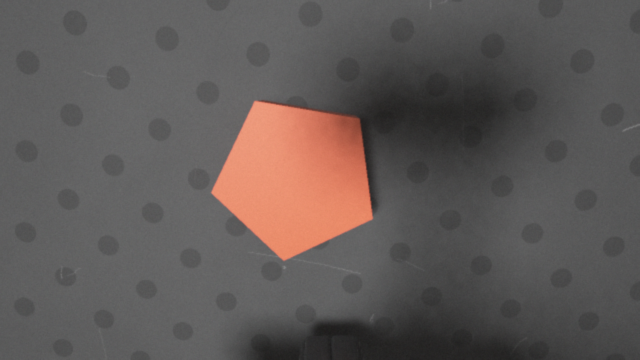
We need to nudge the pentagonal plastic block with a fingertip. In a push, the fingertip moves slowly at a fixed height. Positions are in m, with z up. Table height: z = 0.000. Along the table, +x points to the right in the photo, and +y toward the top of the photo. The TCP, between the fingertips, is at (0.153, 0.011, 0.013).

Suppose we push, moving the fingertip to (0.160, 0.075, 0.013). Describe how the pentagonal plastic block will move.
It slides, and turns counterclockwise by about 25° (seen from above).

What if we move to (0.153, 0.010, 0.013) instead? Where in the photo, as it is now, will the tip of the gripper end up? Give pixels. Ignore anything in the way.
(331, 359)
